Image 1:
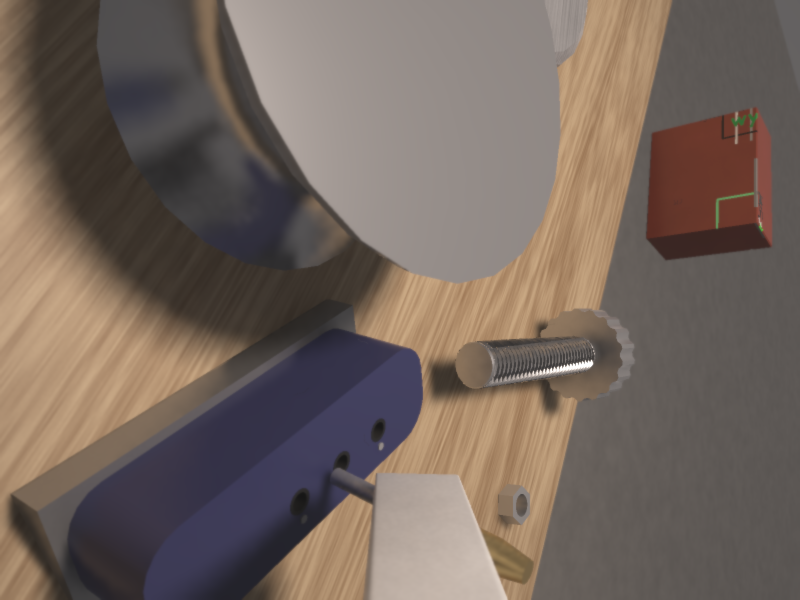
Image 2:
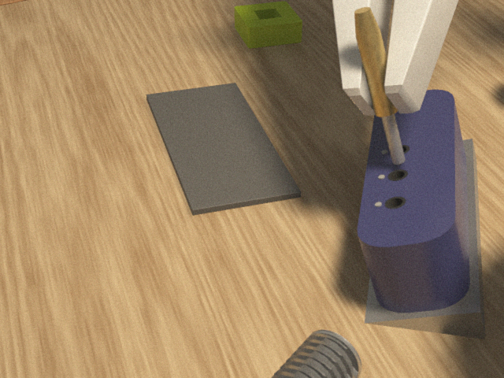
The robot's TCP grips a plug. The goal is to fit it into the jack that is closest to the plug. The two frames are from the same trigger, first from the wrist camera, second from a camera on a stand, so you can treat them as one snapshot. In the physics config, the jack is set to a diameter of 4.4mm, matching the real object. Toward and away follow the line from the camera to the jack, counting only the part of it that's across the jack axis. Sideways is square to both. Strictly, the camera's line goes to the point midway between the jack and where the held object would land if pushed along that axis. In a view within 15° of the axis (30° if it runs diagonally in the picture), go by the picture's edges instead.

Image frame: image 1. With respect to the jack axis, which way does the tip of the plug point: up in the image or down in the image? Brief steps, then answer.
Tip at [333, 475]
50 mm back along its center line: [526, 571]
If it were straight, that would be at [533, 561]
The difference has a component of 12.0 px down in the image
At about 5.46 px/mm, that's 12.0 / 5.46 = 2.2 mm
Its tail end leans asin(2.2 / 50) = 3° that way, so its tip points up in the image
So: Up
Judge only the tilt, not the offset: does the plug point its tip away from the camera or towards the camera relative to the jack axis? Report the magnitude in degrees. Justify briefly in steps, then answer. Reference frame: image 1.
Tip at [333, 475]
50 mm back along its center line: [526, 571]
If it were straight, that would be at [533, 561]
The difference has a component of 2.5 px towards the camera
At about 1.52 px/mm, that's 2.5 / 1.52 = 1.6 mm
Its tail end leans asin(1.6 / 50) = 2° that way, so its tip points away from the camera
So: Away, 2°
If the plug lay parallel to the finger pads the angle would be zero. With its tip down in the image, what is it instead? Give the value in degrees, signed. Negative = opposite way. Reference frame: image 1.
-2
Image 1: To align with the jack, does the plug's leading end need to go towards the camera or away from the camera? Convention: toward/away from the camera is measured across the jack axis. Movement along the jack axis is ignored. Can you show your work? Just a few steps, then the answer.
Image 1: tip at [333, 475], jack at [341, 463]
Image 2: tip at [399, 162], jack at [397, 175]
Let g be the gap along the axis, d the offset away from image 1's camera, and s the offset downward in image 1
s ≈ 3.1 mm
In image 1 it looks -0.6 mm out along the axis: 0.84 g + 0.54 d - 0.01 s = -0.6
In image 2 it looks 1.4 mm across the axis (right is positive): -0.86 d - 0.51 s = 1.4
Solving: g = 1.6 mm, d = -3.5 mm
So: Away
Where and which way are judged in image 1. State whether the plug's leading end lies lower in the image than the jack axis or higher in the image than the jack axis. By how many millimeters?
Lower, 3.1 mm
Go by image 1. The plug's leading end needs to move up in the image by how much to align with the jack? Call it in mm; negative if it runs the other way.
3.1
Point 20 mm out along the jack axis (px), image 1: [411, 492]
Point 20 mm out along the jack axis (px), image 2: [383, 119]
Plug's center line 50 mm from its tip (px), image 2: [362, 11]
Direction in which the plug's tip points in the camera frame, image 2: [0.29, 0.85, 0.44]
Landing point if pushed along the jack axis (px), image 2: [400, 166]
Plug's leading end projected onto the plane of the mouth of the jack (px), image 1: [329, 473]
